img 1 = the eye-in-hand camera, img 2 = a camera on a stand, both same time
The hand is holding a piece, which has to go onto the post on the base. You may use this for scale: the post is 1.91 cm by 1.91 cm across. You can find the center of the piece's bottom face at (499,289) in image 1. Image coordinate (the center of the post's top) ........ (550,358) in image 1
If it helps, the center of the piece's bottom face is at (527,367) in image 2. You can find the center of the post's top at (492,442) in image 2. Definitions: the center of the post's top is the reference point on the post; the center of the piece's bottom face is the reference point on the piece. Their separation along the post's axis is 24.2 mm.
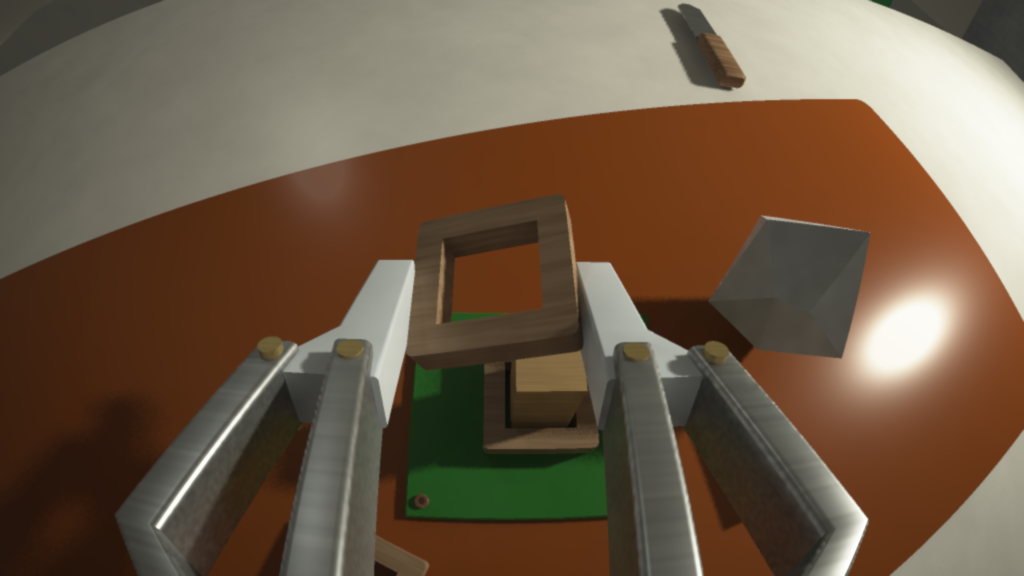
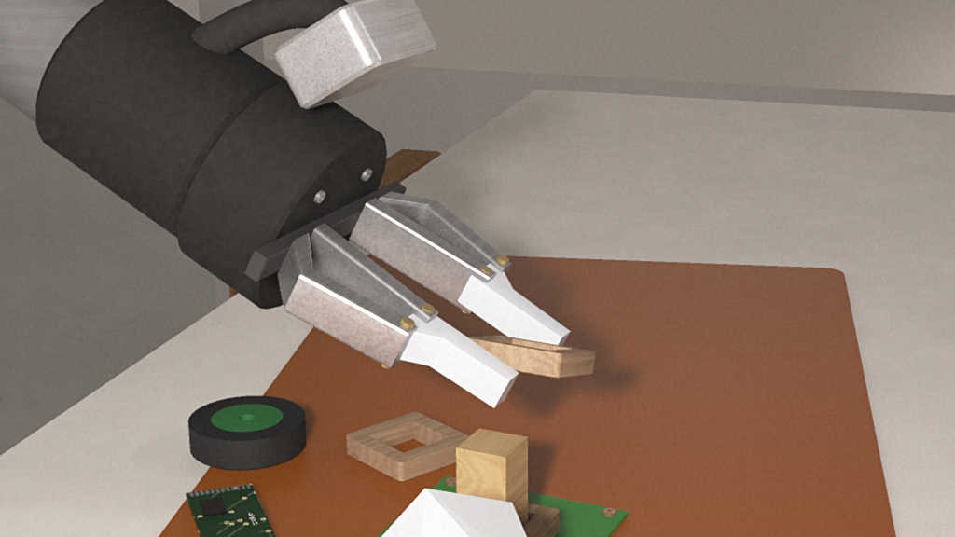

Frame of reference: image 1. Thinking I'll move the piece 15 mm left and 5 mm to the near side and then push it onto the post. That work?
No. That move goes the wrong way. Swing the piece's rear end 18° right, pivoting on its lower end. Shift the piece 15 mm right and 5 mm to the near side. Then push it straight on.
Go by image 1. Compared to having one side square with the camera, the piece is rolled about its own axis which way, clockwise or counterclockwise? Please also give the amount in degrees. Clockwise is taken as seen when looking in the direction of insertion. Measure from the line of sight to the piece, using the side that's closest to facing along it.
Clockwise, 24°
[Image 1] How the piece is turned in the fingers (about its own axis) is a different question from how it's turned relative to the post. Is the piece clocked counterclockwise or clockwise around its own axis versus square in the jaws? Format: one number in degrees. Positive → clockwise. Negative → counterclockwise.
0
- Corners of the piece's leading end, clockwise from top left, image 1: (432,241), (570,214), (585,351), (421,371)
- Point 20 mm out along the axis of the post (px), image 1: (560,325)
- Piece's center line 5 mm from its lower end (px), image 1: (492,278)
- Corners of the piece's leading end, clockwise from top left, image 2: (458,360), (499,357), (594,374), (557,378)
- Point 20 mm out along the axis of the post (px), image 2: (492,389)
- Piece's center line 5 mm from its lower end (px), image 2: (529,353)
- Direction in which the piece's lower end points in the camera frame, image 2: [-0.14, 0.99, 0.03]
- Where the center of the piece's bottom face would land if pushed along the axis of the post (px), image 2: (527,430)
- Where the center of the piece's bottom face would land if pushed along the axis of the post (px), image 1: (497,334)
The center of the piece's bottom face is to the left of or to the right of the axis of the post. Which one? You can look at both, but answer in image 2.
Right
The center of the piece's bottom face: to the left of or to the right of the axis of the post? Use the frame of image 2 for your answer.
Right
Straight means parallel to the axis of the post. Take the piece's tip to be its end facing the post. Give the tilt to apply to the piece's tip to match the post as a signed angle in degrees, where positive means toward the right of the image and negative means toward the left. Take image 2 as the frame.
+8°
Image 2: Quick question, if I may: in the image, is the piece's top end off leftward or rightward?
It is off 8° rightward.
